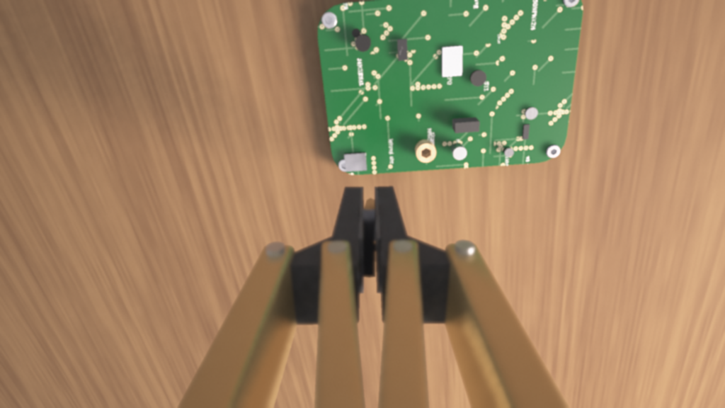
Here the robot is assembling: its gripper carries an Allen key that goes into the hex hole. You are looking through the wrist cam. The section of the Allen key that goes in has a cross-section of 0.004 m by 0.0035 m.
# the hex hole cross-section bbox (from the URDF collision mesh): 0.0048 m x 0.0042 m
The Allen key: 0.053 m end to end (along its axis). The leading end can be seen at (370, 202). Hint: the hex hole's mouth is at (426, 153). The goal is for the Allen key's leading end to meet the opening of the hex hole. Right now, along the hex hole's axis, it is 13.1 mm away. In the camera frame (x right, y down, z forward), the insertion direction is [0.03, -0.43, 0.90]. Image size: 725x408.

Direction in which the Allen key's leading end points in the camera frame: [0.03, -0.08, 1.00]
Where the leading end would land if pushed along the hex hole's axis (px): (371, 189)
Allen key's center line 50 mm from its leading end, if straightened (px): (368, 272)
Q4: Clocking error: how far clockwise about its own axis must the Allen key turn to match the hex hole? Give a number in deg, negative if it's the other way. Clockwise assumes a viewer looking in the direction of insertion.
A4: -4
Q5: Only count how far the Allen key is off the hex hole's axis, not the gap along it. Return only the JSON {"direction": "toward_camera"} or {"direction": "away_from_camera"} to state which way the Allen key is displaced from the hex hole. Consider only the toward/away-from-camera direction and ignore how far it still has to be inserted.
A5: {"direction": "away_from_camera"}
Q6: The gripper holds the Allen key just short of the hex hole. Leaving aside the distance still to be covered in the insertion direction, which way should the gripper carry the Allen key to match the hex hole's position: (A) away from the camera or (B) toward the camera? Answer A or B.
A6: B
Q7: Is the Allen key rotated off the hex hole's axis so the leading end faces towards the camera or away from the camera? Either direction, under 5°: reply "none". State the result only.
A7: Away
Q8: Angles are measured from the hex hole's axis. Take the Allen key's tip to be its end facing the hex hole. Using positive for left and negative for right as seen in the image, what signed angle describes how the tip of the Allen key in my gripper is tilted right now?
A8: 3°
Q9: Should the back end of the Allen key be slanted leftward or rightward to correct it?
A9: It should be slanted leftward.
